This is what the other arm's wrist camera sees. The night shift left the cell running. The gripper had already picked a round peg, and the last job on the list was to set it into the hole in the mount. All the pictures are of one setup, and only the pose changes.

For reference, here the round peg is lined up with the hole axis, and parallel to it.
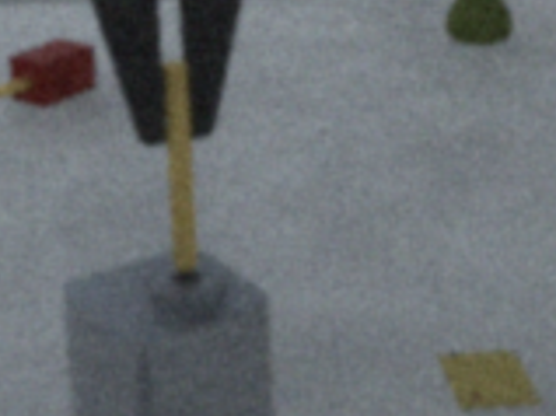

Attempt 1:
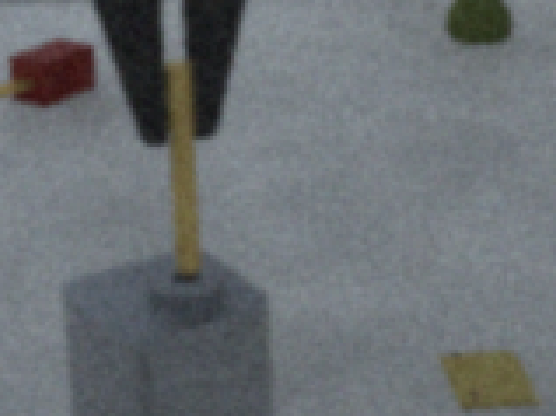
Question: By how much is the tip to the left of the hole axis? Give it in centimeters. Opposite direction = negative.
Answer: -0.1
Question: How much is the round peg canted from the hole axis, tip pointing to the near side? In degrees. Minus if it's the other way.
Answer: 0
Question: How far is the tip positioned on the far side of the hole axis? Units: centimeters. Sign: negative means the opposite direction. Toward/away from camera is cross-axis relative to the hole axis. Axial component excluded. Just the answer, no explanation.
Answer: -0.4

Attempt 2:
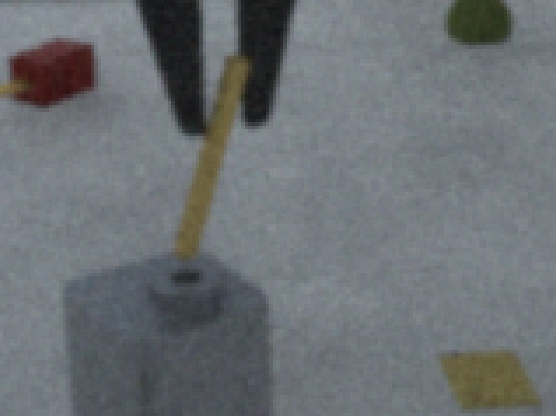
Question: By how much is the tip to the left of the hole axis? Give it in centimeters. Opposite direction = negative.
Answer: 0.0
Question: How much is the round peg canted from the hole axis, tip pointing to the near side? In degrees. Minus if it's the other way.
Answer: +1
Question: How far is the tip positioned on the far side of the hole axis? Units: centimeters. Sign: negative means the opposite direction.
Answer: +0.1

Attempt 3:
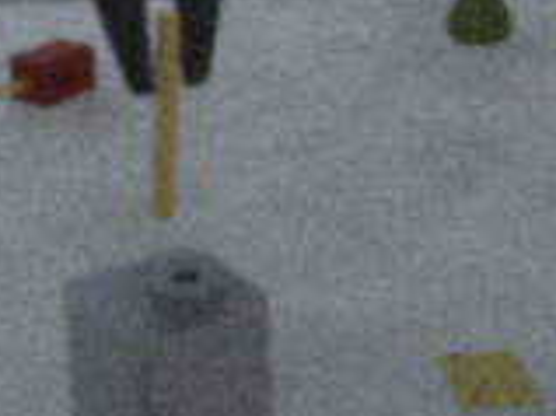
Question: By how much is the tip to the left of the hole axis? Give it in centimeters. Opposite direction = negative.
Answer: +0.4
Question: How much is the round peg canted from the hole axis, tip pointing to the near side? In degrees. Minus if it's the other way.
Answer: +1
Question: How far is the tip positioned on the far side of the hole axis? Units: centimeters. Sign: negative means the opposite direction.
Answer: +0.9

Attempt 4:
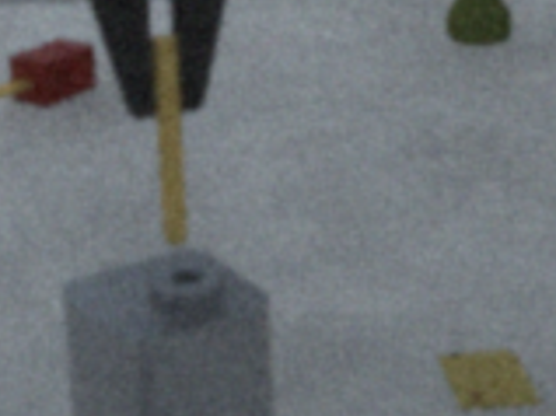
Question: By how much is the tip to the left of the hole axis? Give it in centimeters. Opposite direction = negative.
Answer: +0.2
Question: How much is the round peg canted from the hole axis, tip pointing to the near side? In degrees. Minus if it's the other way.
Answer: 0
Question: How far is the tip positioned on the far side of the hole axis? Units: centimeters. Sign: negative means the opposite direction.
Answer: +0.2

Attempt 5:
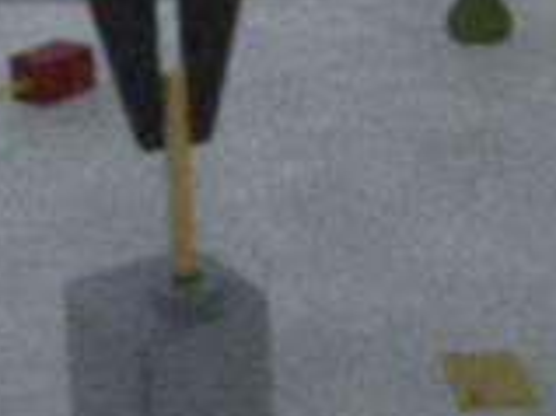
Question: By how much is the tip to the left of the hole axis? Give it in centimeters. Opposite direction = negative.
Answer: 0.0
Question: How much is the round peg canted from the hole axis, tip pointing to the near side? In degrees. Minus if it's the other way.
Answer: 0
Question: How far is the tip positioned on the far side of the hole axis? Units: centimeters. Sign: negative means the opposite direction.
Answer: -0.1

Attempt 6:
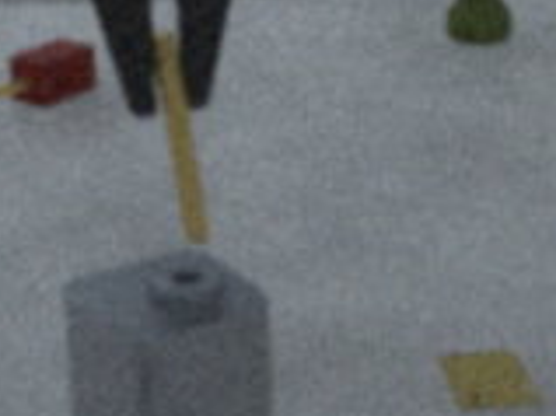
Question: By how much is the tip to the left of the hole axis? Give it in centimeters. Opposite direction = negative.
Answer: -0.3
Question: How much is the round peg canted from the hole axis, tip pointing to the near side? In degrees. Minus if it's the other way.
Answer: +4
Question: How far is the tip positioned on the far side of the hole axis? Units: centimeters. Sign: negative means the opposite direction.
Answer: +0.1

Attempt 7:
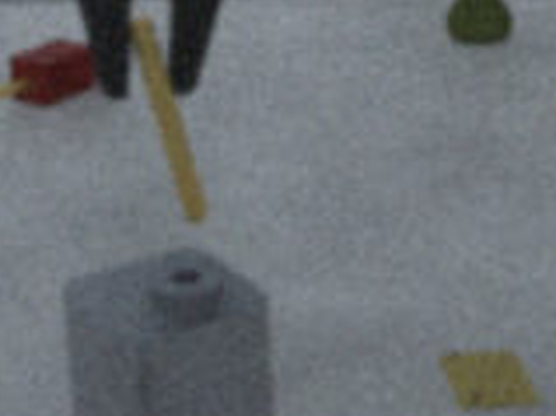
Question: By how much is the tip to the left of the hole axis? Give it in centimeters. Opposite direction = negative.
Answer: -0.3
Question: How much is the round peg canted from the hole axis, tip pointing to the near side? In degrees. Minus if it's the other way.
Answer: -2
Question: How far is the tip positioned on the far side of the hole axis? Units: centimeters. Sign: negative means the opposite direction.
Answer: -0.1
